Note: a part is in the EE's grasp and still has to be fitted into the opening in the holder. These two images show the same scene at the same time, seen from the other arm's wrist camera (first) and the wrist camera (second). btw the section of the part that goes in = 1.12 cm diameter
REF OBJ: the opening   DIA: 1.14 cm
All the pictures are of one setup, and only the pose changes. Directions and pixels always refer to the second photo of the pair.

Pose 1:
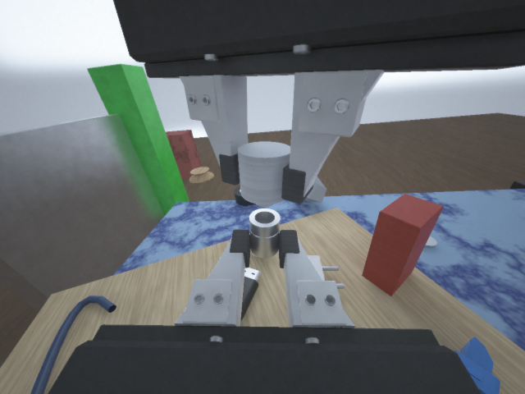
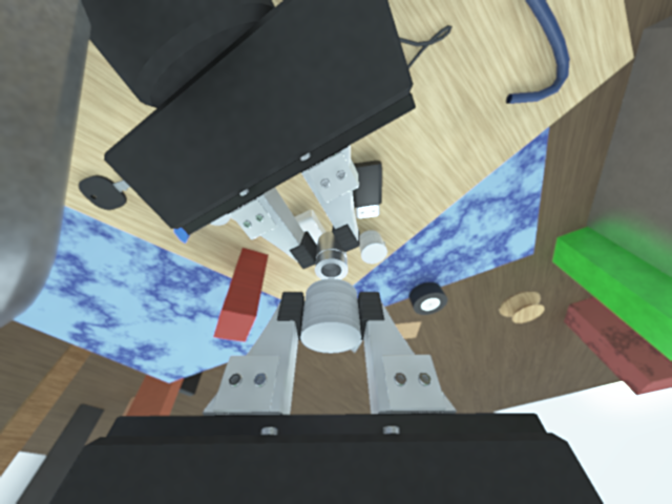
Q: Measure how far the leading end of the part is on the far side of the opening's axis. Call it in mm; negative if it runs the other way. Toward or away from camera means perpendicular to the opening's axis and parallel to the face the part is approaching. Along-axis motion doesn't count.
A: 0
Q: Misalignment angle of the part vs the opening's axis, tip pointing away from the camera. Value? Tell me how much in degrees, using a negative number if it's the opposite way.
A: 0
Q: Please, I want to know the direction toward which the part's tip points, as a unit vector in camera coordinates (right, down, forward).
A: [-0.01, -0.67, 0.75]

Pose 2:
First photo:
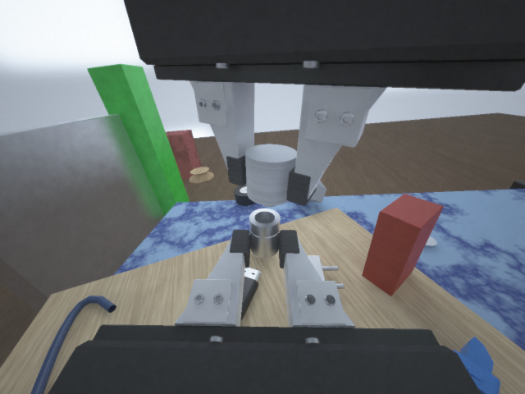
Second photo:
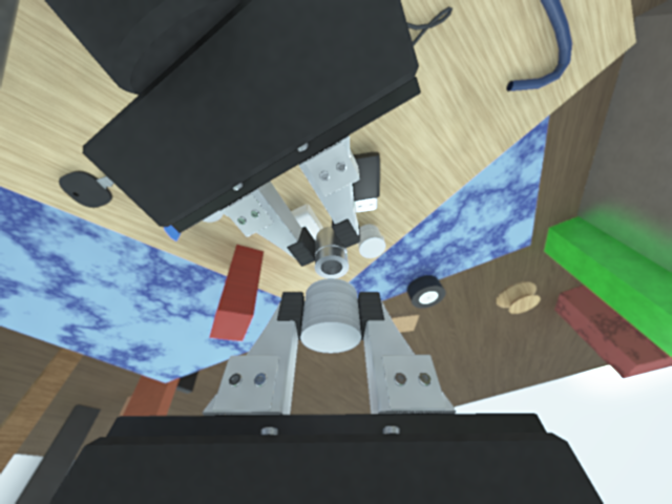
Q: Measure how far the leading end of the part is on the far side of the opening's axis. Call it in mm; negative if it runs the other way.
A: 5
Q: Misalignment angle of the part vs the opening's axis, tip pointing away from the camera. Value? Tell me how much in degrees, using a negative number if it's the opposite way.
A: 1
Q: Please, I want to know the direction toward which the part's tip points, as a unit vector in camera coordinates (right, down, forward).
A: [-0.01, -0.67, 0.75]

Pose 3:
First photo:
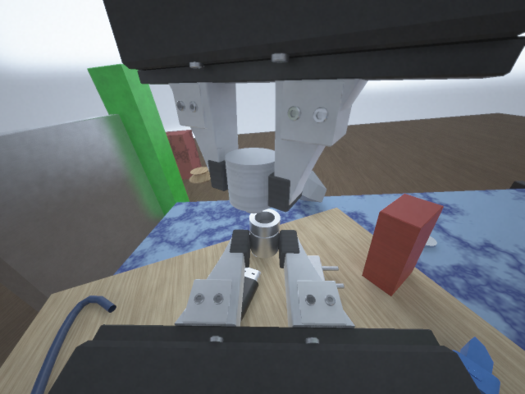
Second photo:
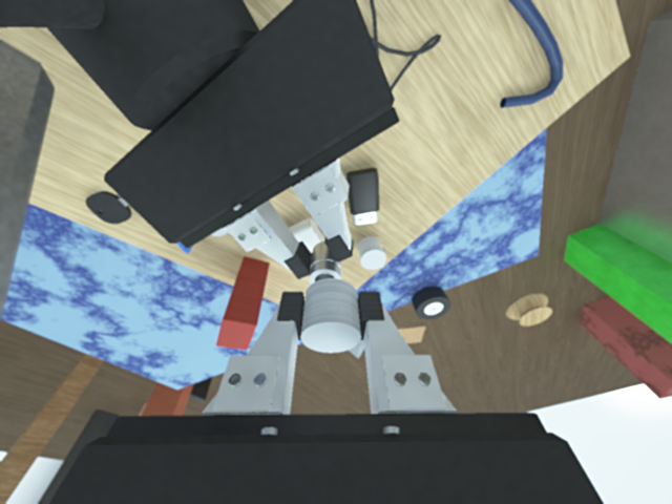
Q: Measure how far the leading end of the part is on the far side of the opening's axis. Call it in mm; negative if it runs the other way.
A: -5
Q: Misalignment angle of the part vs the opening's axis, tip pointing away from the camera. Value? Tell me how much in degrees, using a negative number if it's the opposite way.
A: -1
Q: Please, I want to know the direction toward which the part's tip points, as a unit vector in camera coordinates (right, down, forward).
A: [-0.01, -0.67, 0.75]

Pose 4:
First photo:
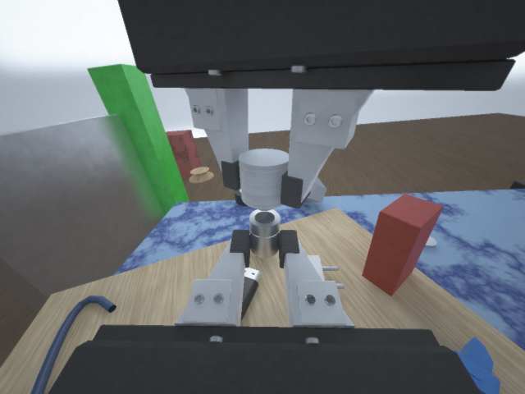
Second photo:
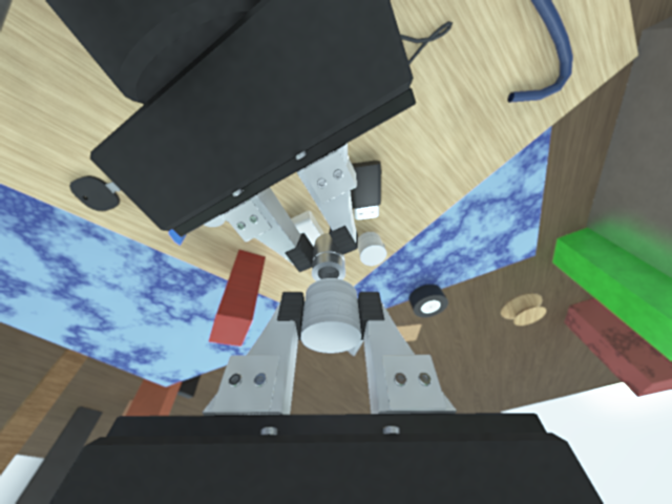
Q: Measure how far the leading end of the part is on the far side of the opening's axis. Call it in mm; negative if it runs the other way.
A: 2
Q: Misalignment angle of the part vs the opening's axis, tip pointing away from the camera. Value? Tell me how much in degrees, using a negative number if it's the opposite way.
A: 0
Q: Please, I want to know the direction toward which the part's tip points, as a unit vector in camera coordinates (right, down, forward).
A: [-0.01, -0.66, 0.75]

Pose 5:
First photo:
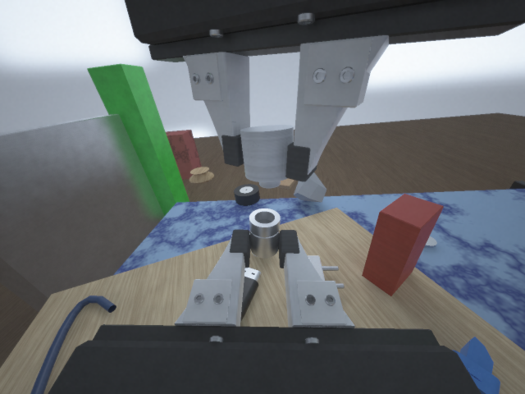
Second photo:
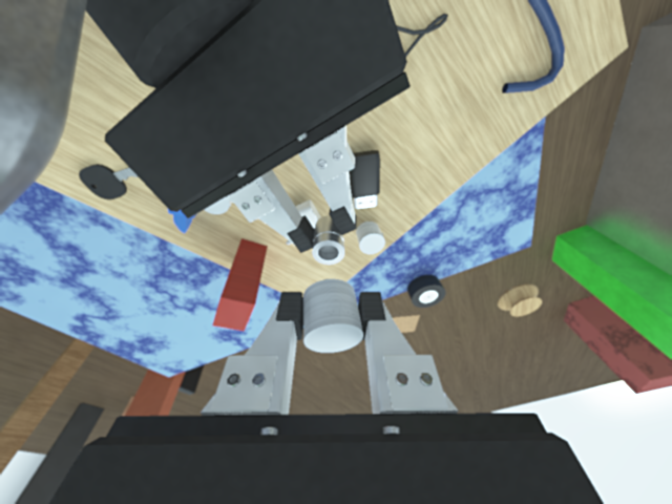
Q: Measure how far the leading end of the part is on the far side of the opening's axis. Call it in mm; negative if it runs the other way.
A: 5
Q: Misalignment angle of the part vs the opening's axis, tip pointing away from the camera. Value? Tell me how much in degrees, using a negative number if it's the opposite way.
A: -2
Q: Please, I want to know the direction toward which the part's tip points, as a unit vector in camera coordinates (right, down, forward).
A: [-0.11, -0.69, 0.72]
